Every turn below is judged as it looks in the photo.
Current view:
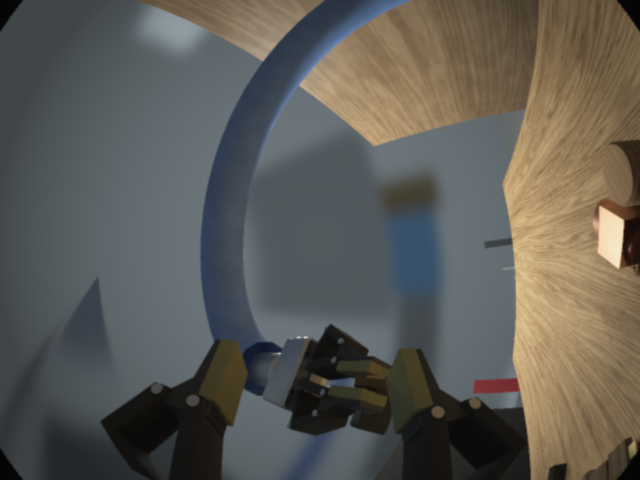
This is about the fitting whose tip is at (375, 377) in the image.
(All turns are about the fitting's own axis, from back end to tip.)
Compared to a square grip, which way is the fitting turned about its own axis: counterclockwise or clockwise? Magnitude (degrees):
7° counterclockwise

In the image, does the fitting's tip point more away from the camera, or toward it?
Toward
